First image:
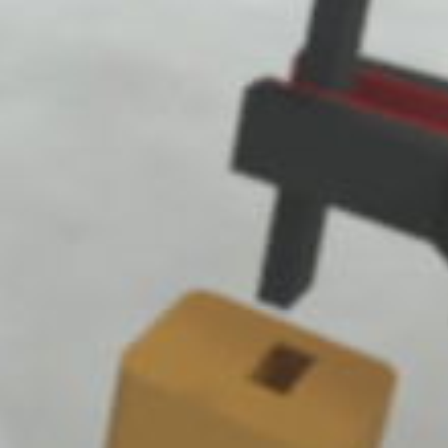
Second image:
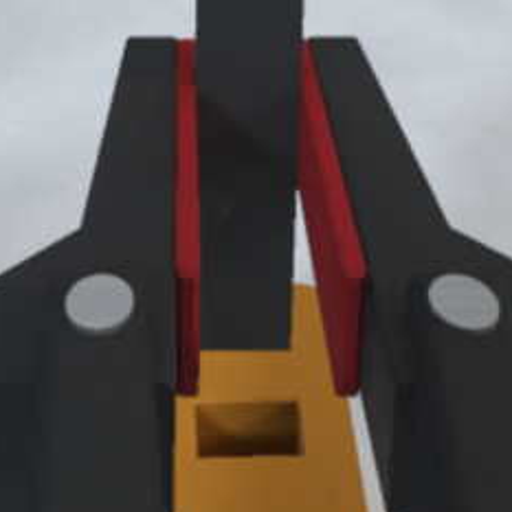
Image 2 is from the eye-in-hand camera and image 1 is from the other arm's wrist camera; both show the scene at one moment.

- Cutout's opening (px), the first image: [281, 367]
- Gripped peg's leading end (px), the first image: [284, 292]
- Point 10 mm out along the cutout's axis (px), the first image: [294, 308]
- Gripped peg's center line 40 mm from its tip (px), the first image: [336, 30]
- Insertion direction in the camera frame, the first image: [-0.15, 0.92, 0.37]
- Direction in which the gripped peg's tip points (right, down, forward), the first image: [-0.14, 0.94, 0.31]
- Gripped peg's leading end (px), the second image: [241, 332]
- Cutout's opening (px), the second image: [246, 426]
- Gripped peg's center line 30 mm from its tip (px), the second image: [246, 98]
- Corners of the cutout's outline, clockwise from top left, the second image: [193, 401], [296, 399], [302, 453], [193, 456]
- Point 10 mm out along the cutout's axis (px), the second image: [243, 359]
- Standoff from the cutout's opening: 11.9 mm
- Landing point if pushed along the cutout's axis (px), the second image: [244, 411]
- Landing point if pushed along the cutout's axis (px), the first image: [269, 362]
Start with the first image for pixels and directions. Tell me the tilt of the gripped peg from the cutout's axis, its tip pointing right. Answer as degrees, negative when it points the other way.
+1
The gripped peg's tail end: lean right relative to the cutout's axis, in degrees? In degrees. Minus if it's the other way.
-1
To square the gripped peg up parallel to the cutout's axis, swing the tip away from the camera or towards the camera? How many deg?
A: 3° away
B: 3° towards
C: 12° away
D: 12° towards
A
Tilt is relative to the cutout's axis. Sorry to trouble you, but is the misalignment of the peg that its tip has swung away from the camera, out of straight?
No
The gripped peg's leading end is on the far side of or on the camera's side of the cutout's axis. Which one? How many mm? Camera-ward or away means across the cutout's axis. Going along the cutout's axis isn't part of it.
Far side, 0.4 mm
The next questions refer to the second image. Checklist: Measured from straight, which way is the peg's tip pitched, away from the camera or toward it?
The tip is pitched 2° toward the camera.
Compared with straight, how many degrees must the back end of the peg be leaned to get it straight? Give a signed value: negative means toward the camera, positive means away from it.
-2°
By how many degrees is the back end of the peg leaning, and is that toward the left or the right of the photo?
3°, toward the right.
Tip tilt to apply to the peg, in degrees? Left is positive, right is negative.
-3°
